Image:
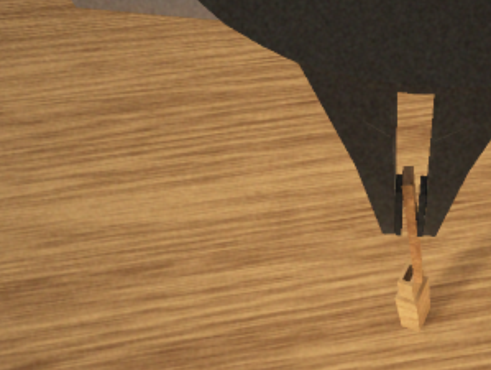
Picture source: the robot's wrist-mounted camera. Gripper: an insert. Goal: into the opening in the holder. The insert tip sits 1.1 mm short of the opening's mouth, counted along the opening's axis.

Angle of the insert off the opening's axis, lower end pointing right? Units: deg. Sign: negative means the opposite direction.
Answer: 0
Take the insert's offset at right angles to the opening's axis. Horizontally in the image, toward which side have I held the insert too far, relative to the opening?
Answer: The right.
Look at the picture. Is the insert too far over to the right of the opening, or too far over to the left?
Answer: right
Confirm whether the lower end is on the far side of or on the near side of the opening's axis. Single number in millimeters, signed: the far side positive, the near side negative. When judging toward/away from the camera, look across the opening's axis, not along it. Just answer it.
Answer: -2
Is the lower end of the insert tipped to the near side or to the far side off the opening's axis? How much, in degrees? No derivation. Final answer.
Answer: 0 degrees
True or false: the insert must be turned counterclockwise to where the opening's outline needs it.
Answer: False
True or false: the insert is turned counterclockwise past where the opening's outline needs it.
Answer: True
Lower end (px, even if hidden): [418, 274]
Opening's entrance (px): [409, 273]
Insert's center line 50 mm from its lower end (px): [410, 204]
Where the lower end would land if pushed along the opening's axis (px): [418, 275]
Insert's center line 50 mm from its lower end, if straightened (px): [410, 204]
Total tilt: 0 degrees
